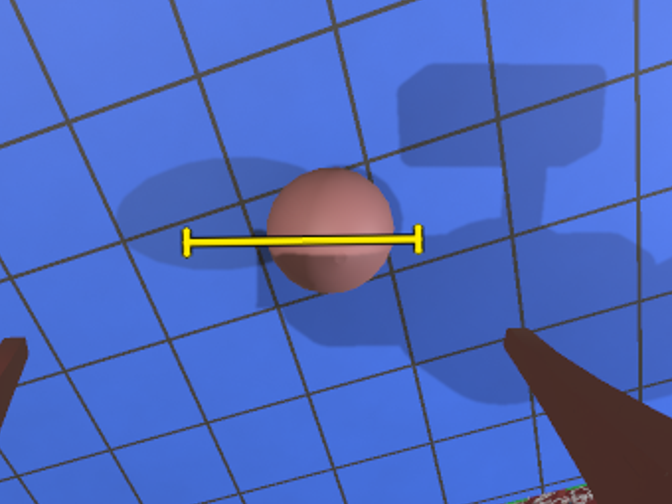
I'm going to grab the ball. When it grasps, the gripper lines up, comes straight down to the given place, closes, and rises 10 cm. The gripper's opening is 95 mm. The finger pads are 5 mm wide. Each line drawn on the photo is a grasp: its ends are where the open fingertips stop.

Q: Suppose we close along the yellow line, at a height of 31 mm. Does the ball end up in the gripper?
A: Yes.
